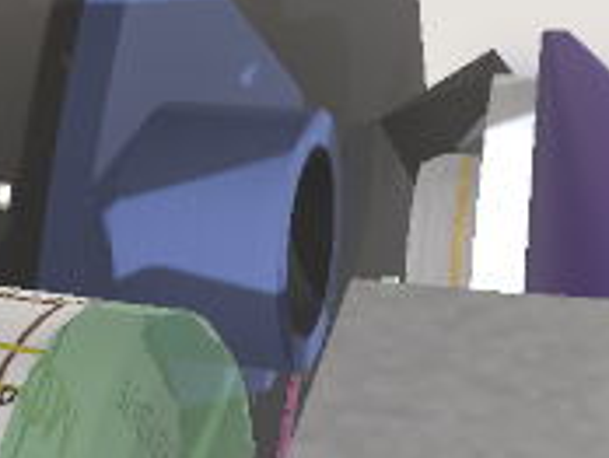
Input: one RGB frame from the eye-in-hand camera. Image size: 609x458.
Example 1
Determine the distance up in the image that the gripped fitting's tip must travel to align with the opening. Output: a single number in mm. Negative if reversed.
0.0
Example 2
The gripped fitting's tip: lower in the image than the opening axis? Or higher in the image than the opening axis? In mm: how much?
0.0 mm
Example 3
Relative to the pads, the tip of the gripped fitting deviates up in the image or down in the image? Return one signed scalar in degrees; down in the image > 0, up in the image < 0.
0
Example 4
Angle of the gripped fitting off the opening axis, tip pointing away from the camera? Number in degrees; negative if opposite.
0
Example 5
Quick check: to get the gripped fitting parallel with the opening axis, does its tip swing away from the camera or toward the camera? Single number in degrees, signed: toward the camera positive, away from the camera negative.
0
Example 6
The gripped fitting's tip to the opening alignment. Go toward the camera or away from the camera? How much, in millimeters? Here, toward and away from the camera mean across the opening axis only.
Hard to tell from this view: somewhere between 6.0 mm toward and 5.0 mm away. A closer look or another angle would help.
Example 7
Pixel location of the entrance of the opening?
[313, 241]
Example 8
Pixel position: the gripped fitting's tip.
[416, 250]
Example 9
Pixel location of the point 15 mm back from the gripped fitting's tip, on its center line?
[509, 258]
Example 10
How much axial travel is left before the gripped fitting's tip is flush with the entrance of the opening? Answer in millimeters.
17.2 mm
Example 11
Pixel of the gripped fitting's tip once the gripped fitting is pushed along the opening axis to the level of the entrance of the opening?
[313, 241]
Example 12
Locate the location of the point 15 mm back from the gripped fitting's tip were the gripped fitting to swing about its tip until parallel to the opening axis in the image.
[509, 258]
